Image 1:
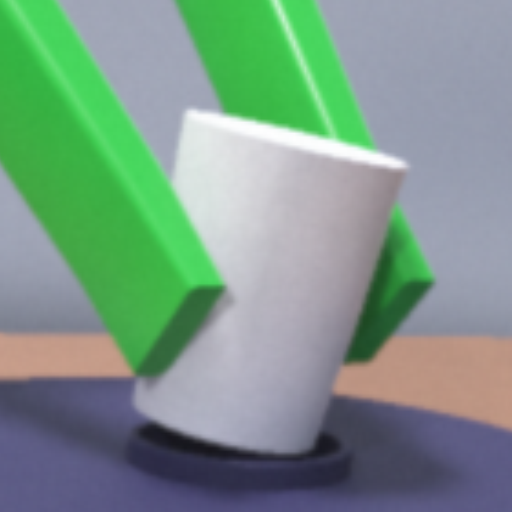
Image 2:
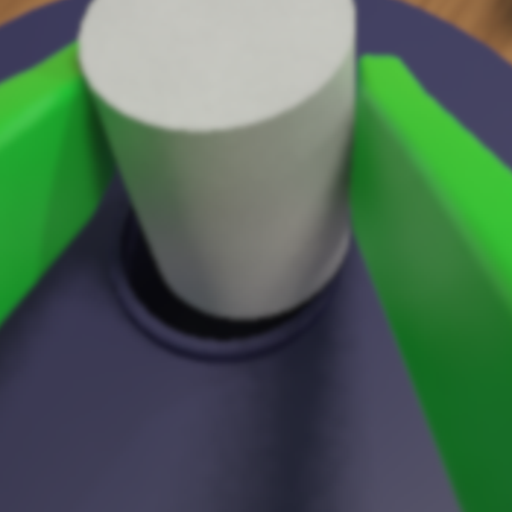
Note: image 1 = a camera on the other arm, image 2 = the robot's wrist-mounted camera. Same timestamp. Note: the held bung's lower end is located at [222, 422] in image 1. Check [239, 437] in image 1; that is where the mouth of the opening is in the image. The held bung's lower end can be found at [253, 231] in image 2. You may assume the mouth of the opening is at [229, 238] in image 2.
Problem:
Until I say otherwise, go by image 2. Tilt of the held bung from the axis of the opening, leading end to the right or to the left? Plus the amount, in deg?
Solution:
7 deg right
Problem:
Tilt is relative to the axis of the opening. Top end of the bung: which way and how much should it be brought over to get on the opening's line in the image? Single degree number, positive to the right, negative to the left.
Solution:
7°
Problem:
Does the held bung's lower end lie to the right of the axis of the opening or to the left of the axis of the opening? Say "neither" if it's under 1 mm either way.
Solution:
right
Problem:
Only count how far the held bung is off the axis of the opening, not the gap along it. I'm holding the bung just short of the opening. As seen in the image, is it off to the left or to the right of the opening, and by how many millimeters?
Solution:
To the right, 3.4 mm
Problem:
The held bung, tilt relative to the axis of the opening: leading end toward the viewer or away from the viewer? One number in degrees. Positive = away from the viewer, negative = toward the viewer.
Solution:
-7
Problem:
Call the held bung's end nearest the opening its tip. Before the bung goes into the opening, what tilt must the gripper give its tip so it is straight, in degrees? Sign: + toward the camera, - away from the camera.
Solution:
-7°
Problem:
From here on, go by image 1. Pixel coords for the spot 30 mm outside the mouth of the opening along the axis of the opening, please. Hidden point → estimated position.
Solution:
[256, 232]
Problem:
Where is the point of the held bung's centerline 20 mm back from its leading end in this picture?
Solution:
[257, 290]
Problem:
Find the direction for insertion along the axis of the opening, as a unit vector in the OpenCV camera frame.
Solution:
[-0.05, 0.96, 0.29]
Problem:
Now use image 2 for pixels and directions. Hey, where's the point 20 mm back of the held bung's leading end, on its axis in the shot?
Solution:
[238, 141]
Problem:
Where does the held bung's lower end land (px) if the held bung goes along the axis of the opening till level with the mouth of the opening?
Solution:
[253, 239]
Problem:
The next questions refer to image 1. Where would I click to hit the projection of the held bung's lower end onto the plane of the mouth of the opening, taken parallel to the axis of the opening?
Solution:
[221, 439]
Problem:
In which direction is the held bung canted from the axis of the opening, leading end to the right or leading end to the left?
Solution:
left
